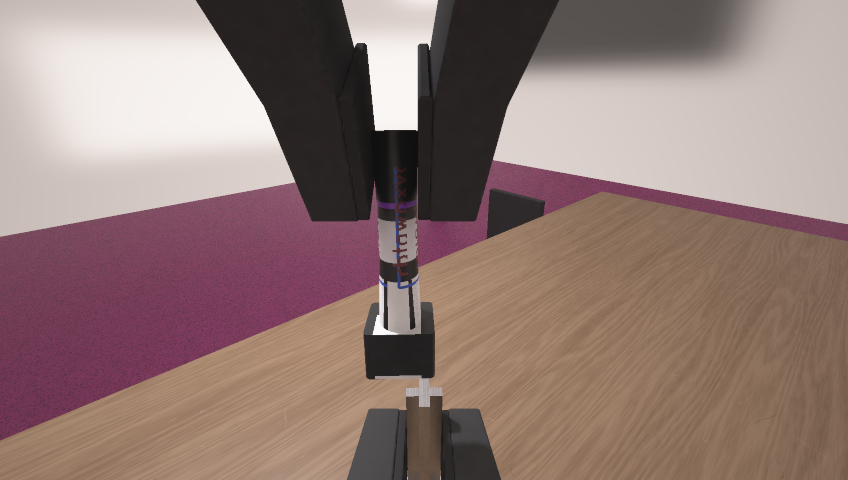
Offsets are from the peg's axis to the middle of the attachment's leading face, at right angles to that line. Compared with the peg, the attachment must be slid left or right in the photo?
Right
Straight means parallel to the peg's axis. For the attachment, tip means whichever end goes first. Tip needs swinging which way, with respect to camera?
Away from the camera.
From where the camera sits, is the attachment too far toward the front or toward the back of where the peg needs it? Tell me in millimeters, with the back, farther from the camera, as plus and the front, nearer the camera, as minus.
-5 mm
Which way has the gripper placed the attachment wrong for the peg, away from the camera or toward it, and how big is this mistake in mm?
Toward the camera, 5 mm.
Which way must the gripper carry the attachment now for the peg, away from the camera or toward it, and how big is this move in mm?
Away from the camera, 5 mm.
